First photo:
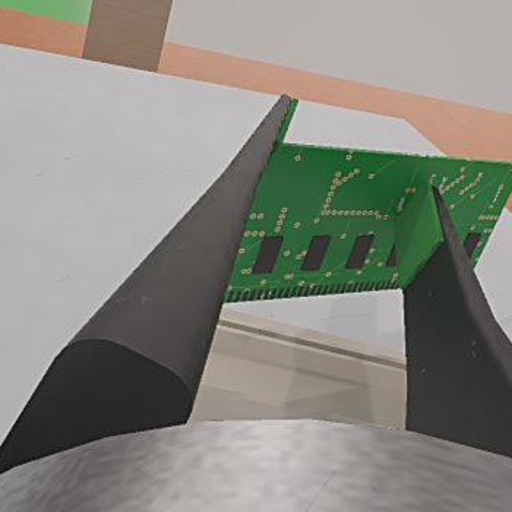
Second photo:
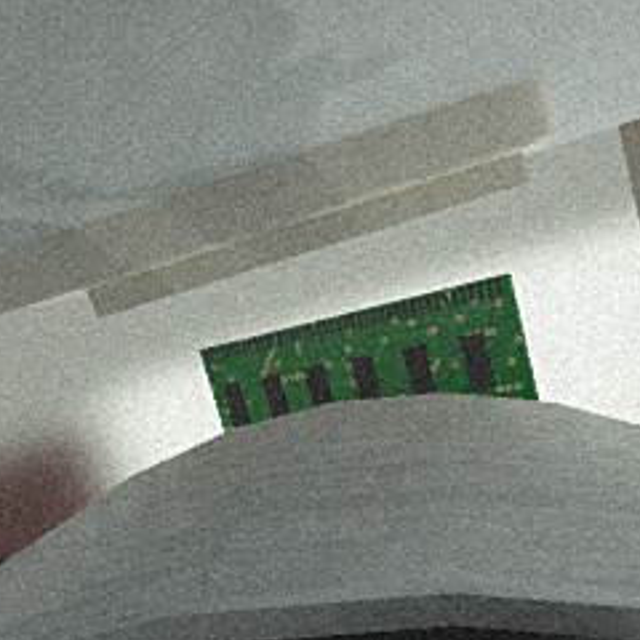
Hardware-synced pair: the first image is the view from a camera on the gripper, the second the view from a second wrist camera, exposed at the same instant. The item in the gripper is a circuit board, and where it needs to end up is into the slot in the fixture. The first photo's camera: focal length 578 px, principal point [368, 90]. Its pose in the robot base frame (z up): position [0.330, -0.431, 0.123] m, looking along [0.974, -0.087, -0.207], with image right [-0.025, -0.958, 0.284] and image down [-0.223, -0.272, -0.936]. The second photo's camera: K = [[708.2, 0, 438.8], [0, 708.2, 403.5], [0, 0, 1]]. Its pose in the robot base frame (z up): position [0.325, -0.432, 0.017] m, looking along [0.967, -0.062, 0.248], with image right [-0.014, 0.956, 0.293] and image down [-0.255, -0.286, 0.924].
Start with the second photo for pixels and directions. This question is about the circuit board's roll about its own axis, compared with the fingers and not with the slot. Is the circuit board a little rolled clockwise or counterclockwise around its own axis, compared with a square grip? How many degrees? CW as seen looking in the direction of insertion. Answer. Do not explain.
30.3 deg counterclockwise

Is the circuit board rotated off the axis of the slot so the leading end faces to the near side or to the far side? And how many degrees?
4.9 deg to the far side

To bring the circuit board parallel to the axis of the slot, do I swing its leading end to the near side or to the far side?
Near side

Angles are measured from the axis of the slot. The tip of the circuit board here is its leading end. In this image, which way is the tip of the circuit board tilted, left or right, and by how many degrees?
Right, 4.0 degrees

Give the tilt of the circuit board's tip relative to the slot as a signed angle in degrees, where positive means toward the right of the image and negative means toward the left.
+4.0°

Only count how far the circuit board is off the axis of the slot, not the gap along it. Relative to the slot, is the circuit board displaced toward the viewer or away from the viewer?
Away from the viewer

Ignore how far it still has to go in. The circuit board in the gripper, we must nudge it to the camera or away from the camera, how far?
To the camera, 8 mm.

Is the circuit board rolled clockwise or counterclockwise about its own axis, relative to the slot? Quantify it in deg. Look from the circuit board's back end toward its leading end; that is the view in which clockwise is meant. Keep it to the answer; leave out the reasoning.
29.6 deg counterclockwise
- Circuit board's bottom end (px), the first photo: [356, 291]
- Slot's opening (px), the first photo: [336, 350]
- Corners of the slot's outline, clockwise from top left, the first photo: [187, 311], [478, 381], [479, 388], [185, 316]
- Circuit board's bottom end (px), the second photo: [332, 316]
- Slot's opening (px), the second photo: [311, 251]
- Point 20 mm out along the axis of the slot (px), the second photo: [343, 342]
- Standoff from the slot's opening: 15 mm
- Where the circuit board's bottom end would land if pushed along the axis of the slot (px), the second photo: [309, 251]
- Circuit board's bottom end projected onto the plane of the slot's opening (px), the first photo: [342, 333]
